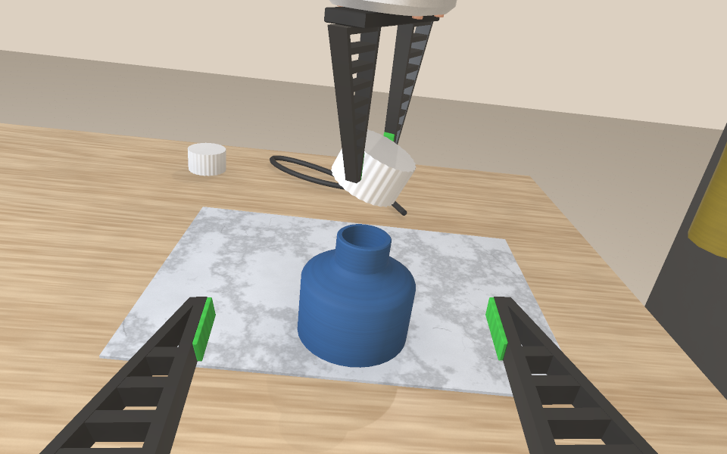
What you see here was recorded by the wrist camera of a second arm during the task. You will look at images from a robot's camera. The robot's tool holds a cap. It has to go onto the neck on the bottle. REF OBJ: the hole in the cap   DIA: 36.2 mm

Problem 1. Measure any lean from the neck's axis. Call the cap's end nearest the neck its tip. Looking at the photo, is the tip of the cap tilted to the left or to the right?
To the left.
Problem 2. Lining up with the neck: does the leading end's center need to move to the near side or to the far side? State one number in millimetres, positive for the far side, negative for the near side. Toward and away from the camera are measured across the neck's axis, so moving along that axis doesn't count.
12.3
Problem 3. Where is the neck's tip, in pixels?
[364, 236]
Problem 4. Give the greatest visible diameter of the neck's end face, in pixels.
53
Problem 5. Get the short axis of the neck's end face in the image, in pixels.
25
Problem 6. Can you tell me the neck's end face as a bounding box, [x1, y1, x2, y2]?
[338, 224, 390, 249]
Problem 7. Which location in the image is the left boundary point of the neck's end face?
[338, 232]
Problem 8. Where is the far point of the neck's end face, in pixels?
[365, 224]
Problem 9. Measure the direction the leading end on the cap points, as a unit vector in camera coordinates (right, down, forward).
[-0.47, 0.75, 0.46]
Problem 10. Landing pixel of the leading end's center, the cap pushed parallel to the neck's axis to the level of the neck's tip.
[355, 244]
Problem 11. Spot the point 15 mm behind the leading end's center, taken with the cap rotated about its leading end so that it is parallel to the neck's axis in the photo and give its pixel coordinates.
[366, 159]
